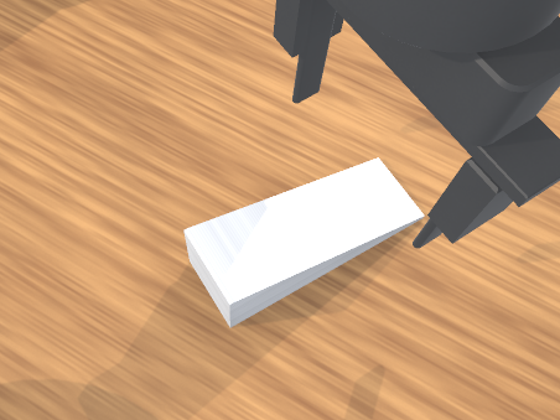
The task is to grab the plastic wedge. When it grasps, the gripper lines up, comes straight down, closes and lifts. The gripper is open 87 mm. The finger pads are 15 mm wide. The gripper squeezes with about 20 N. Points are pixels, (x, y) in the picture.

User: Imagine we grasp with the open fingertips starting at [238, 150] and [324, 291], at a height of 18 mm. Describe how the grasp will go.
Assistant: It's held firmly, and lifts cleanly.
